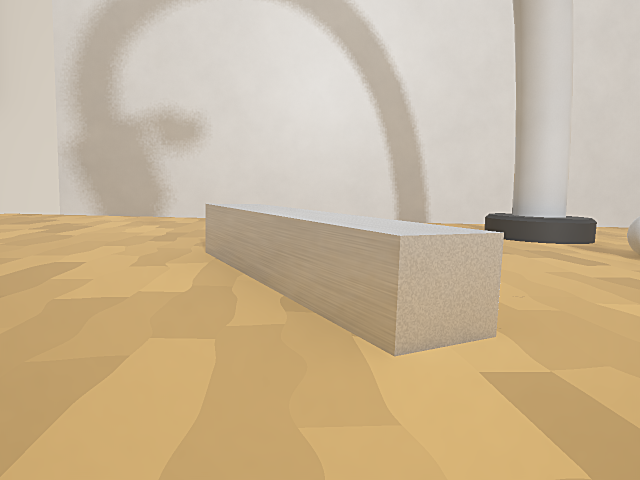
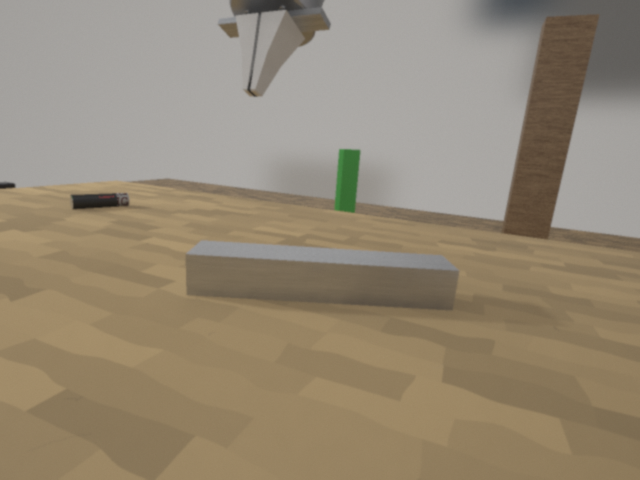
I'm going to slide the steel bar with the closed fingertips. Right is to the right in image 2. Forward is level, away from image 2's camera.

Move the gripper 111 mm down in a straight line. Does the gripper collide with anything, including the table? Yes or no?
No
